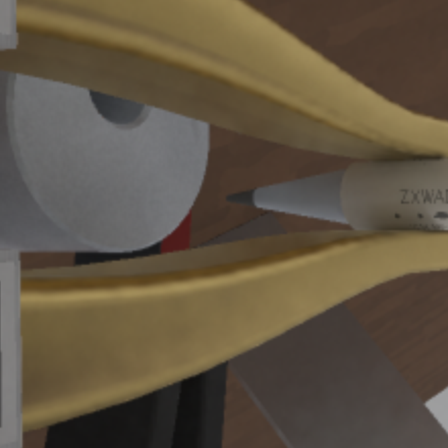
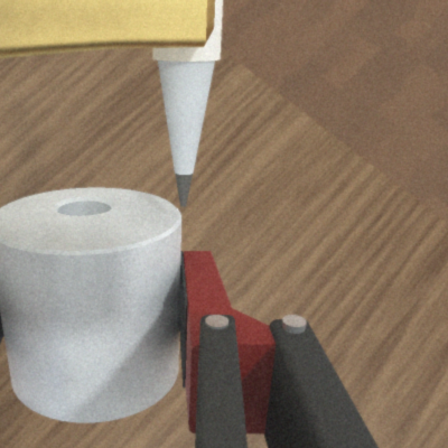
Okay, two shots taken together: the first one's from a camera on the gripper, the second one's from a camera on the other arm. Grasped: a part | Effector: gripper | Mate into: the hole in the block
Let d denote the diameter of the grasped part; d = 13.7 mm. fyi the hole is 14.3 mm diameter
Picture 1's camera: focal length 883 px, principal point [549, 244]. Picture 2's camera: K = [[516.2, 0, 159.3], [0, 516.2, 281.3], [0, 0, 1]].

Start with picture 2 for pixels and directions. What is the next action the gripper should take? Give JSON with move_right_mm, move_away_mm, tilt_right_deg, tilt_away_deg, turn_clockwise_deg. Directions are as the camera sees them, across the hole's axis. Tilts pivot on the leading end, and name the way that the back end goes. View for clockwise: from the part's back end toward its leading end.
{"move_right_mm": -24.5, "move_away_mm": 18.5, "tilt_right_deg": 0, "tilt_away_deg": 0, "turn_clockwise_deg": 0}
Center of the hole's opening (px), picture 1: [122, 86]
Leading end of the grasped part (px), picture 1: [228, 198]
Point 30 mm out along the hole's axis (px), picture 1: [257, 77]
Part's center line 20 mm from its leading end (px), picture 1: [309, 196]
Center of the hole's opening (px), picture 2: [84, 205]
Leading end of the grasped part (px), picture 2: [183, 205]
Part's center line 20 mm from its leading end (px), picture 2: [185, 116]
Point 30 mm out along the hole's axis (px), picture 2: [75, 85]
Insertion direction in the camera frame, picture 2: [0.00, 0.89, 0.45]
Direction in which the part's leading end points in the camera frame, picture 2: [0.00, 0.89, 0.45]
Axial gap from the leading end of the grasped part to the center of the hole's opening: 5.6 mm
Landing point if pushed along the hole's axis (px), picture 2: [182, 228]
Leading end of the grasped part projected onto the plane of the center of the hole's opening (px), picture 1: [206, 198]
